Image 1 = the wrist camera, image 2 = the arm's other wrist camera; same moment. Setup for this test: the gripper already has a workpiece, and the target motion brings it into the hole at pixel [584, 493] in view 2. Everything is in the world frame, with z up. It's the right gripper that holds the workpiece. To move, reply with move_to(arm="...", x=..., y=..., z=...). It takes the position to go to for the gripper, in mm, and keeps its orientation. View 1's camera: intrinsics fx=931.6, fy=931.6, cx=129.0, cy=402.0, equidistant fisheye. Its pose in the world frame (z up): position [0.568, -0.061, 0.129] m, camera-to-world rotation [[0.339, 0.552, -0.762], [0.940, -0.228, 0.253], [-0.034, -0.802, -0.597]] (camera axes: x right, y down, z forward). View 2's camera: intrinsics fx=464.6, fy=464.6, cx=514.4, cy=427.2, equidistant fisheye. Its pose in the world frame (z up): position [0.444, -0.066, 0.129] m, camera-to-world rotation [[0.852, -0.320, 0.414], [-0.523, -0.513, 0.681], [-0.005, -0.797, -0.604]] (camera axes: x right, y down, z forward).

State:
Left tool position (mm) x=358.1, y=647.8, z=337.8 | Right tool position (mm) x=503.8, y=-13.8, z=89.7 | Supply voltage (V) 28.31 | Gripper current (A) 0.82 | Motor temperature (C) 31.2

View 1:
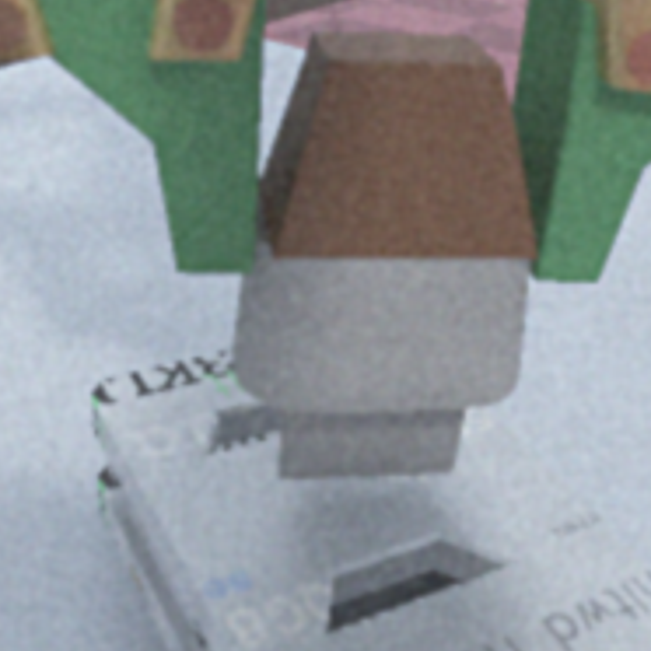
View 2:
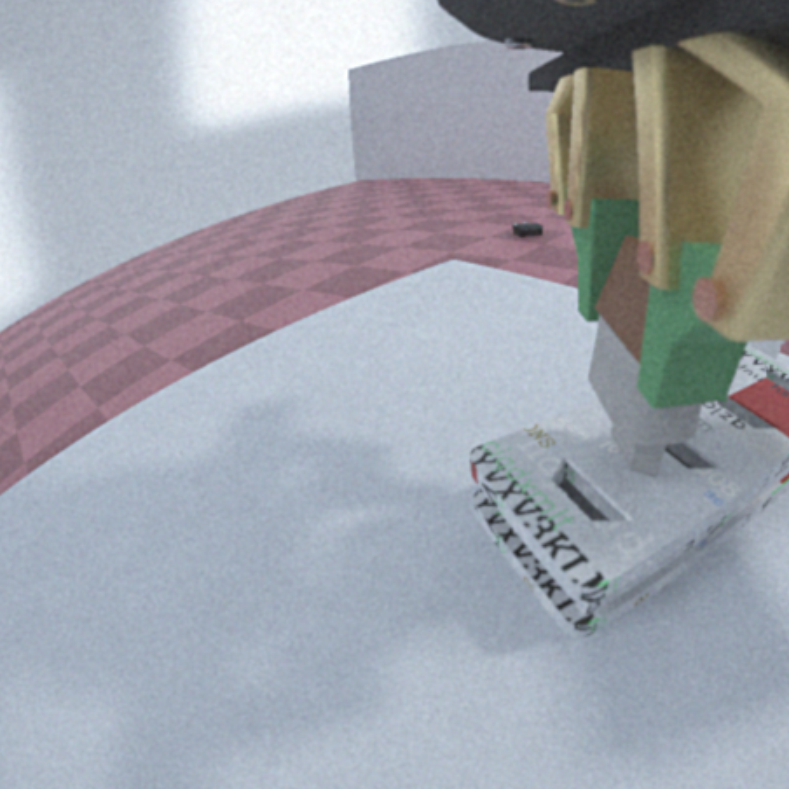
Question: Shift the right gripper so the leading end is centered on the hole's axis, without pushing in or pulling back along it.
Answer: move_to(arm="right", x=489.3, y=-16.4, z=89.7)
